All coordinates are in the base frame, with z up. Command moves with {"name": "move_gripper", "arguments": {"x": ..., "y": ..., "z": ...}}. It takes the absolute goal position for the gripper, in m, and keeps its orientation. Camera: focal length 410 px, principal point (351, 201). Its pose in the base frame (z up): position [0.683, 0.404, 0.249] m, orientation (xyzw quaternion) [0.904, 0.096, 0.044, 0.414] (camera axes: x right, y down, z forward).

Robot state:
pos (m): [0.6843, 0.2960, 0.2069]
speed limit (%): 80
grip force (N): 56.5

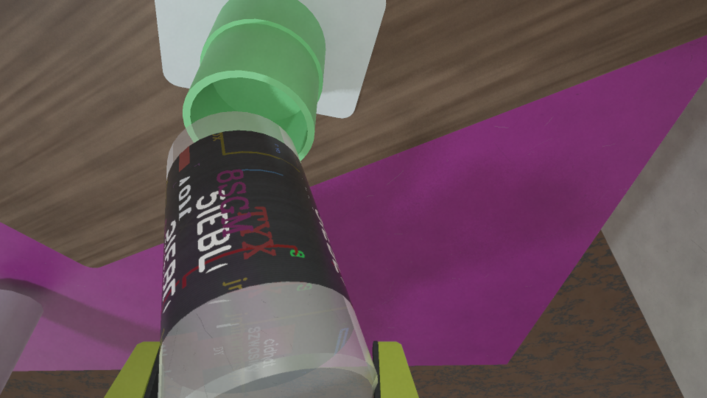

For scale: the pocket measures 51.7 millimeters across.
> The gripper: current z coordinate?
0.2069
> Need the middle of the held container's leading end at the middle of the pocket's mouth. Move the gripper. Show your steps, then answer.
Now at [0.6843, 0.2960, 0.2069]
Move by [0.0013, -0.0047, -0.0287]
x: 0.6843 + 0.0013 = 0.6856
y: 0.2960 - 0.0047 = 0.2913
z: 0.2069 - 0.0287 = 0.1782
Final answer: {"name": "move_gripper", "arguments": {"x": 0.6856, "y": 0.2913, "z": 0.1782}}
